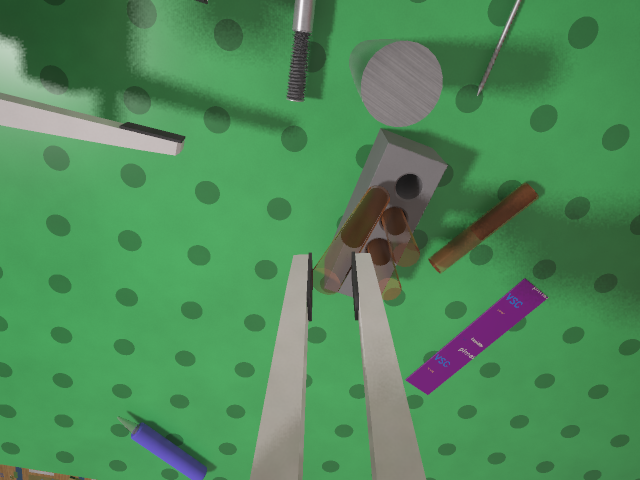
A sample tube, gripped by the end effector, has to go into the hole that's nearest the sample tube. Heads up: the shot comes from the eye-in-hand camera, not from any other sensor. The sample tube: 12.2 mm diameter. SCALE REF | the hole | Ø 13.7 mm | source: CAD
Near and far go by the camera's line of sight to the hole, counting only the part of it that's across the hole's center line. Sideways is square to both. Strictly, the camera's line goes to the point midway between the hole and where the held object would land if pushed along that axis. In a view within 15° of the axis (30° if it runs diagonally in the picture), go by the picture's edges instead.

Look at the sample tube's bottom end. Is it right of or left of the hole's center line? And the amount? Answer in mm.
Left, 15.5 mm

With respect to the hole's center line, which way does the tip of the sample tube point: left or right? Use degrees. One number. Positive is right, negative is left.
23

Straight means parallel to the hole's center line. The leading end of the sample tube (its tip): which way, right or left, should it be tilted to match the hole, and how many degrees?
Left, 23°

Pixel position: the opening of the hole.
(409, 187)

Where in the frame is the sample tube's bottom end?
(378, 195)

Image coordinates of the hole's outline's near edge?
(404, 175)

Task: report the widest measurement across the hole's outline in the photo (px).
28 px

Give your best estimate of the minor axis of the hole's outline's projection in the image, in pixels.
25 px

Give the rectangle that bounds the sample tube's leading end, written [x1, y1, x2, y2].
[367, 185, 389, 205]

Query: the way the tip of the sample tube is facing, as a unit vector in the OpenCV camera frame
[0.37, -0.52, 0.77]

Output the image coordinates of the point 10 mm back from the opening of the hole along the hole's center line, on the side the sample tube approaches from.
(412, 194)

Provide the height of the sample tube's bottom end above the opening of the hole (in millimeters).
8.0 mm

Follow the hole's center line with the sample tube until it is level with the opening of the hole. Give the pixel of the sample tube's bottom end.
(376, 190)

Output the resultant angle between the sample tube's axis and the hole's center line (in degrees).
23°
